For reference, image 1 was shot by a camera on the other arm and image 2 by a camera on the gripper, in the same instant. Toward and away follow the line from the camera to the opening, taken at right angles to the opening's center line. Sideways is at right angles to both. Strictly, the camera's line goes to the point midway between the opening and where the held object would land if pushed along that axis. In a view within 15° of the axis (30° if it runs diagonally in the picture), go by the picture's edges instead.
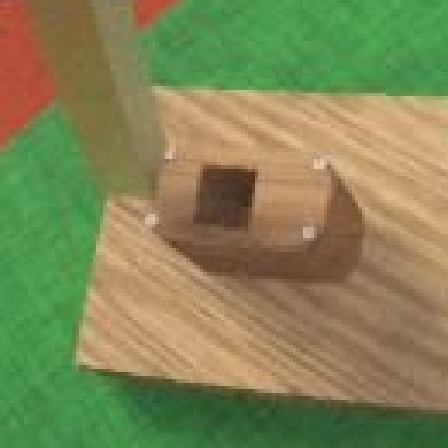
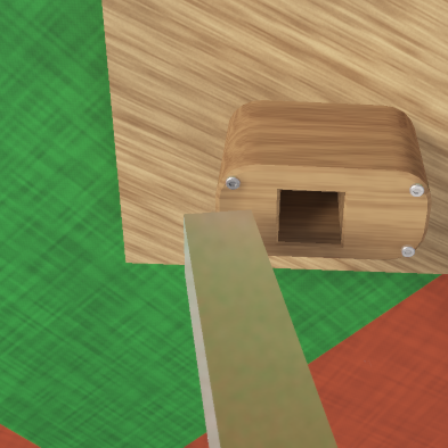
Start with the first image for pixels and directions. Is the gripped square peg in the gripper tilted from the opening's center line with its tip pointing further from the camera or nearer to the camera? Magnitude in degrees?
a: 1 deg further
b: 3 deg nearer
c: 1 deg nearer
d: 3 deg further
d
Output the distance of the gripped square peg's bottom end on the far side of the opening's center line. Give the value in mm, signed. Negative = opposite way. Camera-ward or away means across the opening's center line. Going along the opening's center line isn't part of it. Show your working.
The first image: tip at (133, 172), opening at (224, 196)
The second image: tip at (217, 241), opening at (311, 219)
Let g be the gap along the axis, d the offset away from the first image's camera, and s the offset downward in the first image
s ≈ 14.0 mm
In the first image it looks 26.2 mm out along the axis: 0.49 g + 0.87 d - 0.04 s = 26.2
In the second image it looks 6.2 mm out along the axis: 0.59 g - 0.48 d + 0.64 s = 6.2
Solving: g = 14.0 mm, d = 22.9 mm
Answer: 22.9
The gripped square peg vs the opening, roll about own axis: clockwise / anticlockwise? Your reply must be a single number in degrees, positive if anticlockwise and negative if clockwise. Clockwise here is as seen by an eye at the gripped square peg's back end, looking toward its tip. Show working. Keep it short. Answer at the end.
Across its tip, its midline runs from (108, 167) to (159, 176)
Matched to the opening, that would run from (108, 167) to (159, 176)
So it's rolled about 0°
Answer: 0
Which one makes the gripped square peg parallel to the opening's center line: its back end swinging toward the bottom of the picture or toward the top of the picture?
down
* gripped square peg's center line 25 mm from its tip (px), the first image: (118, 127)
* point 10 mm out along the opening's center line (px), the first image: (213, 185)
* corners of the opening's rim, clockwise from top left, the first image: (202, 166), (257, 169), (247, 227), (191, 223)
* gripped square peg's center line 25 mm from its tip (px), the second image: (228, 284)
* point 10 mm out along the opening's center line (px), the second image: (311, 239)
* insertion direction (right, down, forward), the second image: [-0.01, -0.51, 0.86]
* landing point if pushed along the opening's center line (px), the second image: (222, 212)
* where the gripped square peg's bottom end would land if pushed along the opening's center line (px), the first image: (151, 187)
